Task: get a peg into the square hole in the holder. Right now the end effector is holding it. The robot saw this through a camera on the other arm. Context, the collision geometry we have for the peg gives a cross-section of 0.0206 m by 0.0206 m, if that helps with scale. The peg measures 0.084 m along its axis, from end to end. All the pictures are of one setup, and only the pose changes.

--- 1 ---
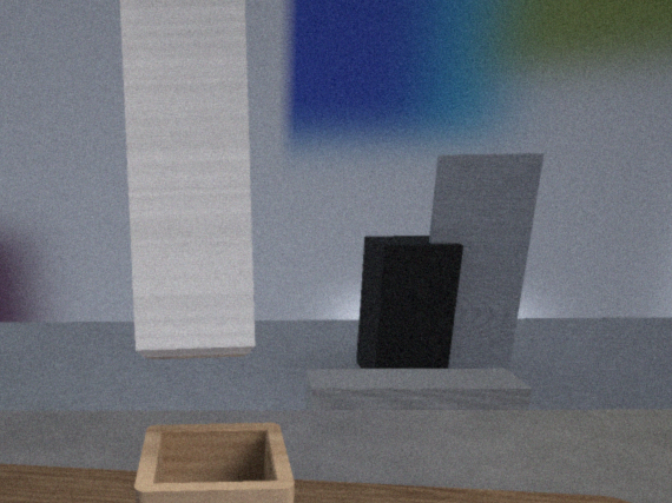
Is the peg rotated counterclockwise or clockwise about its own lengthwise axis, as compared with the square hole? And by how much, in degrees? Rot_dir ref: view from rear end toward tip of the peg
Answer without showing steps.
0°
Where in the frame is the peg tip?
[197, 356]
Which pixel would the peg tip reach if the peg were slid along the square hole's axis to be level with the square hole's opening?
[200, 443]

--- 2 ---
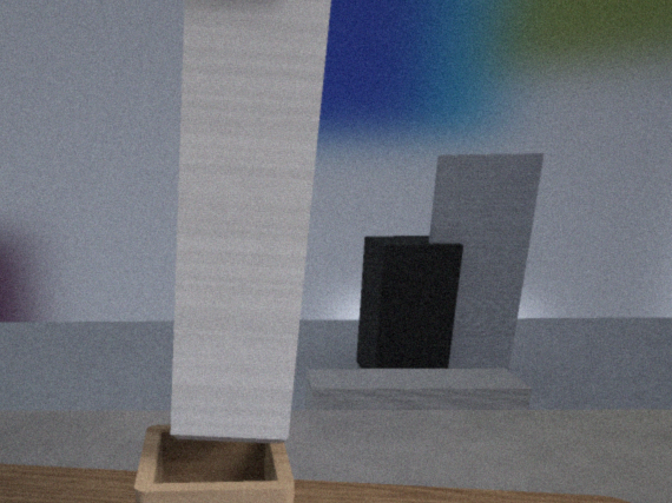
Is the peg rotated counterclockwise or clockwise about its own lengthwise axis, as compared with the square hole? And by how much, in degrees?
0°
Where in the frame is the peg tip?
[227, 424]
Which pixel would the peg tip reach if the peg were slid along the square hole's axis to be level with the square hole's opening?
[227, 452]

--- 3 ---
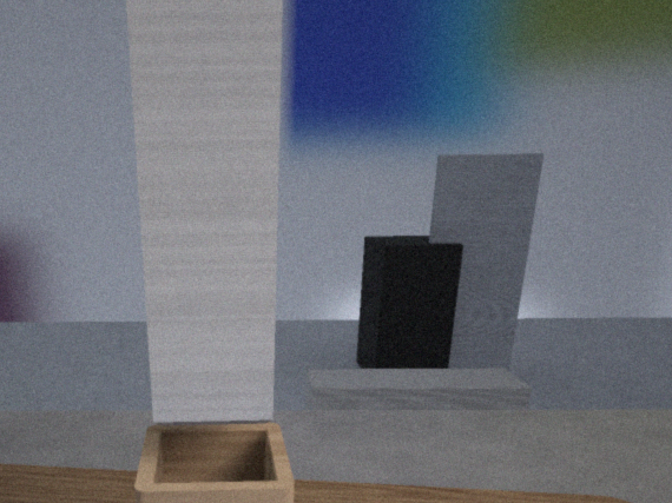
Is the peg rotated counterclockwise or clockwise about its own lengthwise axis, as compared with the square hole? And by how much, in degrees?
0°
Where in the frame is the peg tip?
[212, 404]
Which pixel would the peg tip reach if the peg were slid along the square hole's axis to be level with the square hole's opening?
[213, 453]

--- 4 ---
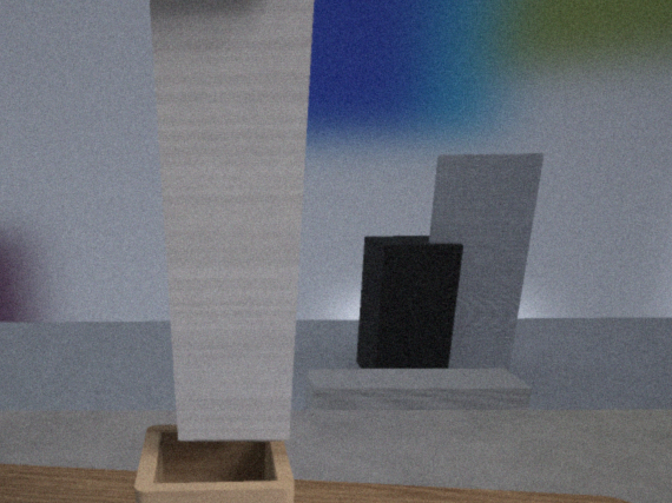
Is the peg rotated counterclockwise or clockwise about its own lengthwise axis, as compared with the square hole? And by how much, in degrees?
2° clockwise
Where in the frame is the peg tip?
[233, 415]
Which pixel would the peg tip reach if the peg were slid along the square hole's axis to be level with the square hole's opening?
[233, 439]

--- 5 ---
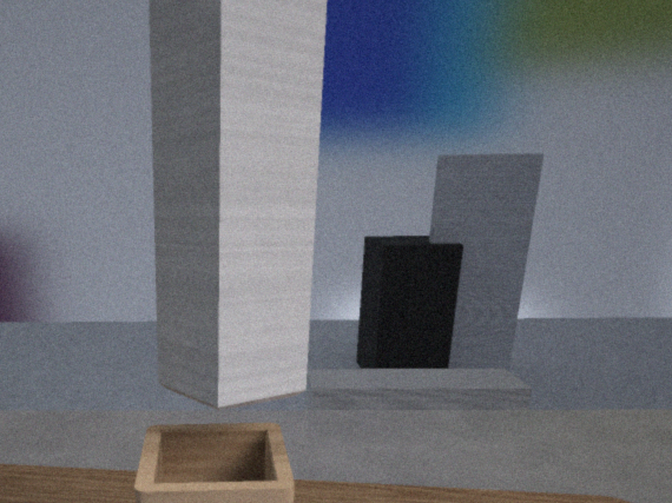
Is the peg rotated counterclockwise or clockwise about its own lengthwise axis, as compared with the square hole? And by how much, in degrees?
35° counterclockwise
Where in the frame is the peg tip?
[230, 392]
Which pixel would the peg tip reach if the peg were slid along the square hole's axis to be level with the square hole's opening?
[231, 441]
